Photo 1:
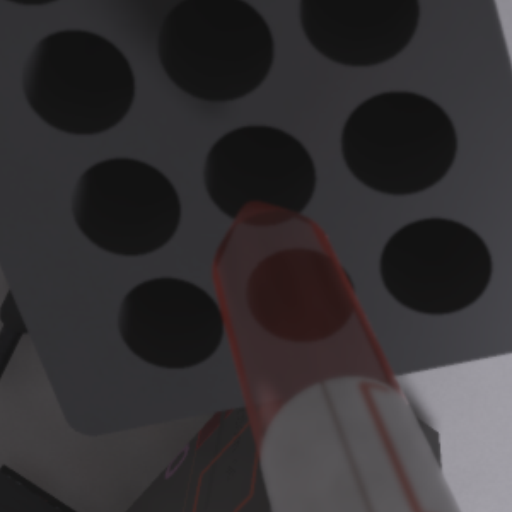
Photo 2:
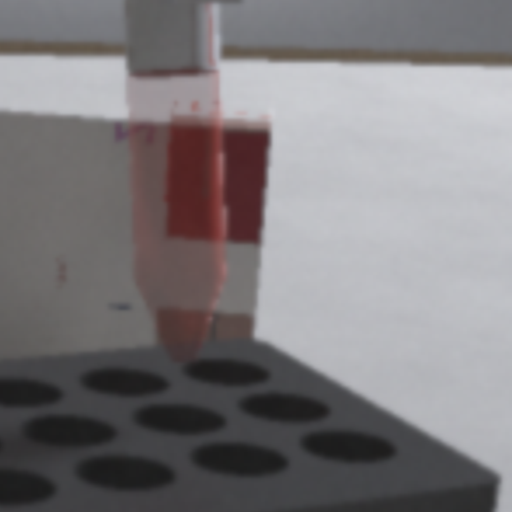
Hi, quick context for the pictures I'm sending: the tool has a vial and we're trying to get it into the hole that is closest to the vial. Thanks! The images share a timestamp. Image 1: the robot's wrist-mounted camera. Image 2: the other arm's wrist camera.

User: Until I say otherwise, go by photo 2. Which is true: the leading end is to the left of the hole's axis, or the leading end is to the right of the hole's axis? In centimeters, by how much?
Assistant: 0.00 cm
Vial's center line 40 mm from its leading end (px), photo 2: [173, 88]
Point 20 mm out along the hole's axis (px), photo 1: [242, 264]
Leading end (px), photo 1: [253, 213]

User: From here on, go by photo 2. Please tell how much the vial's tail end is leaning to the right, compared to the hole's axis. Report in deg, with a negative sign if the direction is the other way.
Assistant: -6
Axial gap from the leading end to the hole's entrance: 0.91 cm
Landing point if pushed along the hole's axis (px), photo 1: [260, 176]

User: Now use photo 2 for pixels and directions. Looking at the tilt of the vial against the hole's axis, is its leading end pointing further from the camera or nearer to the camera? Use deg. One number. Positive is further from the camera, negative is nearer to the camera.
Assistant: -15

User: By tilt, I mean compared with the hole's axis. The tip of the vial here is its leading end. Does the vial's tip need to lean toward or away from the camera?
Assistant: It needs to lean away from the camera.
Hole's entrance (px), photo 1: [259, 176]
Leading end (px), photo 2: [183, 361]
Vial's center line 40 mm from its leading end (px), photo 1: [334, 431]
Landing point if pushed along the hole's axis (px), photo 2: [178, 418]
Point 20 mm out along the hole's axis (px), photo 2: [188, 290]
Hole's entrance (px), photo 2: [178, 418]

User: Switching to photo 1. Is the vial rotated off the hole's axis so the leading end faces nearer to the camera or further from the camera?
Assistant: Further
